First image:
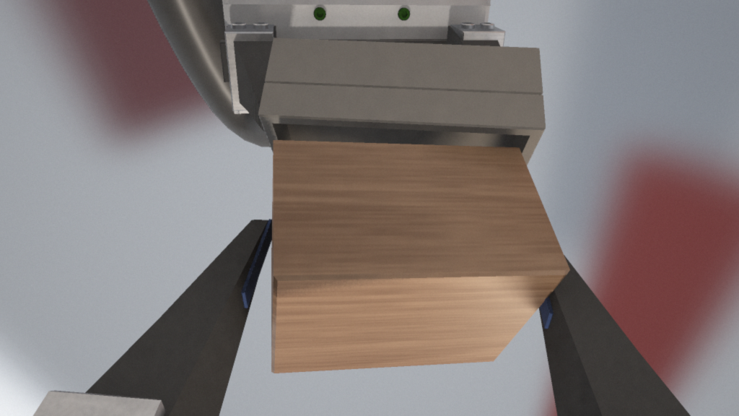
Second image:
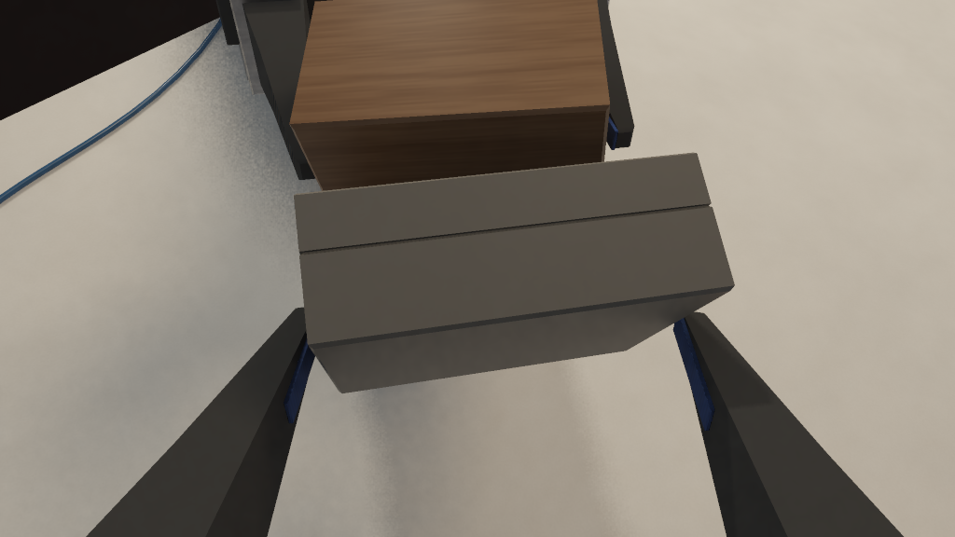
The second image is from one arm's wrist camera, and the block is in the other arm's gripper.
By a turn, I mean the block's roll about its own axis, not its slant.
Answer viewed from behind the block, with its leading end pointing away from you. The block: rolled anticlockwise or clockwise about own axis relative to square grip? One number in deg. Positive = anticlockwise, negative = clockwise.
-10
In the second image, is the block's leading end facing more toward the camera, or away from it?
toward
